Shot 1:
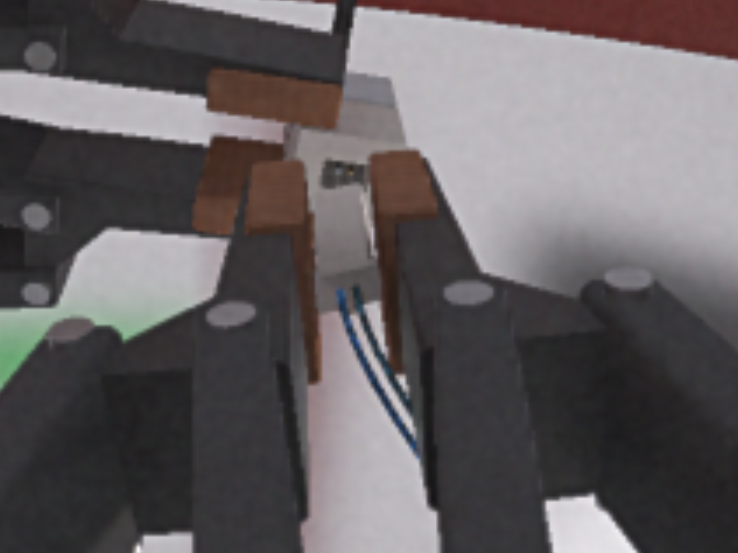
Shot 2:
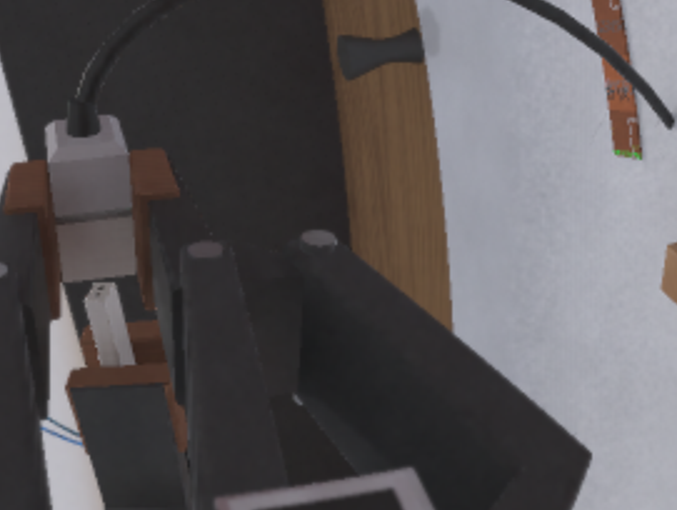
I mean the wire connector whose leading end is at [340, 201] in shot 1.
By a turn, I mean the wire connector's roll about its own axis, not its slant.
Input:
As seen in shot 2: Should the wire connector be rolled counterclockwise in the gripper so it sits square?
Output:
yes

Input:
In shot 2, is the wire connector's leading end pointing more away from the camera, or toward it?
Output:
toward

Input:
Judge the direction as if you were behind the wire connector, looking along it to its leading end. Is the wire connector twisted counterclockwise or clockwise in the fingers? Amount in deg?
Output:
9° counterclockwise

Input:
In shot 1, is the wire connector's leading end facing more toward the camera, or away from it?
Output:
away
